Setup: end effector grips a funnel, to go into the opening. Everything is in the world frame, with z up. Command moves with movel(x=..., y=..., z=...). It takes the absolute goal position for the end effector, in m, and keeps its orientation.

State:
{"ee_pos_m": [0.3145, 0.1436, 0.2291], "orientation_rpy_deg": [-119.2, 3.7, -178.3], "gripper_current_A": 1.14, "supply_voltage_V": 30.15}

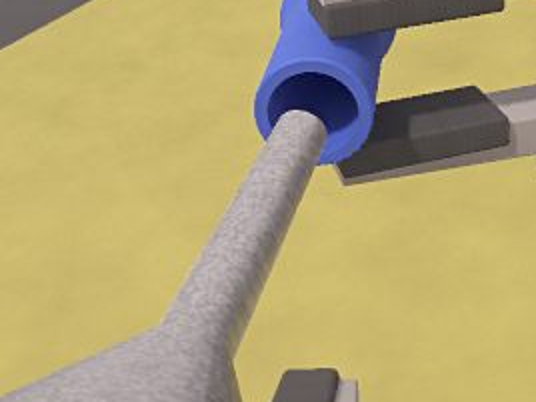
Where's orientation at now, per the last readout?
[-119.2, 3.7, -178.3]
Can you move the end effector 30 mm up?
movel(x=0.3145, y=0.1436, z=0.2591)
